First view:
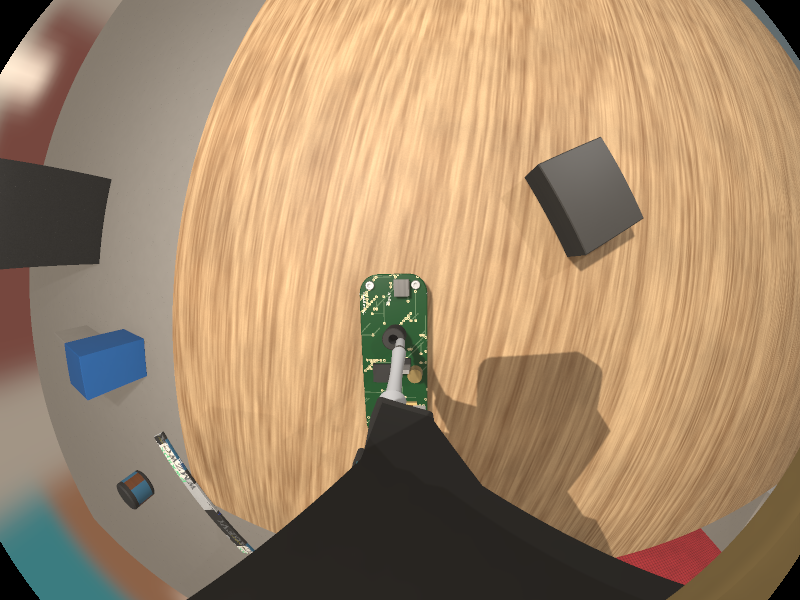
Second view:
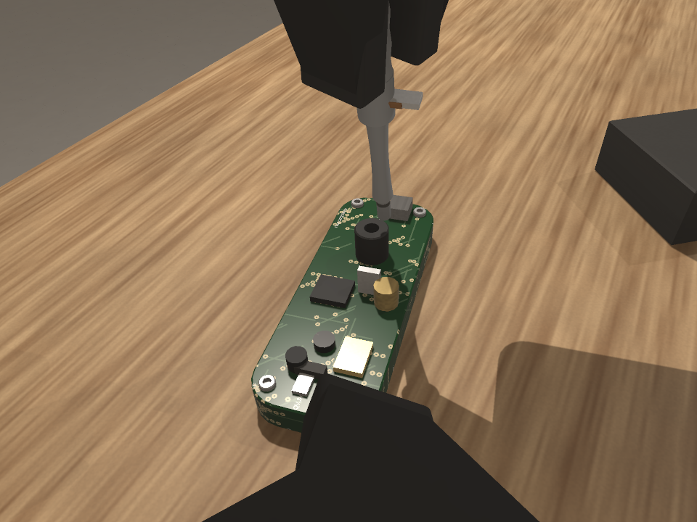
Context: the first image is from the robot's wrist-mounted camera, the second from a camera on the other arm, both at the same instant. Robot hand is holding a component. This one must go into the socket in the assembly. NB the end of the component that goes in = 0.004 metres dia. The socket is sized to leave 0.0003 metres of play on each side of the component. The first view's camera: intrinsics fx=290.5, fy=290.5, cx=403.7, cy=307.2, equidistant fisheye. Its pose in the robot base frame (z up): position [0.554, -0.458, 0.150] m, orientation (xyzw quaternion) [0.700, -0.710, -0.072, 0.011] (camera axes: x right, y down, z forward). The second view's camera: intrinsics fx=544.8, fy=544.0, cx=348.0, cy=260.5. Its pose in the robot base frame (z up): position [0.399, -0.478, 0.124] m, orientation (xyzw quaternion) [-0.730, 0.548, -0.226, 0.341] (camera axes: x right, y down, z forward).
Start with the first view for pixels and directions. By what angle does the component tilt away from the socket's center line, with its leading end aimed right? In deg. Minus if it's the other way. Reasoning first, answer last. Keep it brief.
Leading end at (400, 341)
30 mm back along its center line: (395, 383)
If it were straight, that would be at (392, 362)
The difference has a component of 2.4 px right
At about 2.88 px/mm, that's 2.4 / 2.88 = 0.8 mm
Its tail end leans asin(0.8 / 30) = 2° that way, so its leading end points left
Answer: -2
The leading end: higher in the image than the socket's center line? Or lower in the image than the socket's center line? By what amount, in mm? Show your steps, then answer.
Leading end at (400, 341), socket at (393, 339)
Gap along the axis ≈ 5.3 mm
Pushed straight in, it lands at (401, 339)
Its miss has a component of 0.5 px up in the image
Scale that way ≈ 2.12 px/mm
Offset = 0.5 / 2.12 = 0.2 mm
Answer: Higher, 0.2 mm
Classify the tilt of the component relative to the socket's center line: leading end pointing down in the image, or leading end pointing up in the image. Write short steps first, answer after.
Leading end at (400, 341)
30 mm back along its center line: (395, 383)
If it were straight, that would be at (392, 362)
The difference has a component of 21.9 px down in the image
At about 2.7 px/mm, that's 21.9 / 2.7 = 8.1 mm
Its tail end leans asin(8.1 / 30) = 16° that way, so its leading end points up in the image
Answer: Up
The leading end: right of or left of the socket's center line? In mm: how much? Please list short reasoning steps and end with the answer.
Leading end at (400, 341), socket at (393, 339)
Gap along the axis ≈ 5.3 mm
Pushed straight in, it lands at (401, 339)
Its miss has a component of 8.5 px right
Scale that way ≈ 2.17 px/mm
Offset = 8.5 / 2.17 = 3.9 mm
Answer: Right, 3.9 mm
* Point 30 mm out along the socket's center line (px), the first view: (383, 358)
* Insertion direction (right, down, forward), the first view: [0.09, -0.12, 0.99]
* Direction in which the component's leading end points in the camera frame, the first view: [0.05, -0.38, 0.92]
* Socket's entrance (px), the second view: (371, 227)
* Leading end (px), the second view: (384, 215)
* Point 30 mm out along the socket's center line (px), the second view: (369, 139)
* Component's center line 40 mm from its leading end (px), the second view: (376, 112)
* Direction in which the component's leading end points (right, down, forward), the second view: [0.10, 0.54, 0.84]
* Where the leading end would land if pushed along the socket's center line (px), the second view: (384, 229)
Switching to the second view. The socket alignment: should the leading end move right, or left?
Left
